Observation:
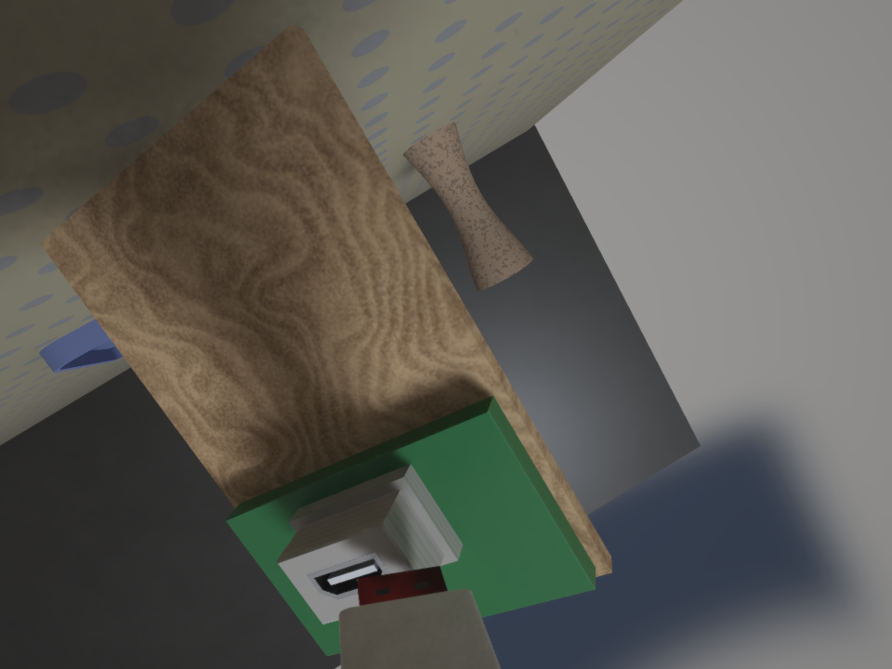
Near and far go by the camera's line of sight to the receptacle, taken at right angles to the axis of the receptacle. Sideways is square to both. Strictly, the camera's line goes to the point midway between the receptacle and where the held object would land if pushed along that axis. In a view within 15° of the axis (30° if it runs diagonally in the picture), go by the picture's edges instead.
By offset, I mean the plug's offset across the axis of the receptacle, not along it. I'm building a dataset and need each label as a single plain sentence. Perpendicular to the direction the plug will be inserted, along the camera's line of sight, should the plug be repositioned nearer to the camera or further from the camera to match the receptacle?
It should be repositioned further from the camera.

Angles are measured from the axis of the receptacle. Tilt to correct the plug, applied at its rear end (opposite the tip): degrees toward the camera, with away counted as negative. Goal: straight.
-17°

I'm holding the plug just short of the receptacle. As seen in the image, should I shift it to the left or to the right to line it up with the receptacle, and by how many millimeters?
To the left, 8.1 mm

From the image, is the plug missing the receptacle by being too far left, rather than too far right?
No

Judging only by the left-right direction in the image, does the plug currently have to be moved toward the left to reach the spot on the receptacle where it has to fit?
Yes

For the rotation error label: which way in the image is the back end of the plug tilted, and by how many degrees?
Right, 22°

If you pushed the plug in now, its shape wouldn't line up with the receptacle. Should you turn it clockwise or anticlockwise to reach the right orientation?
Turn it anticlockwise.
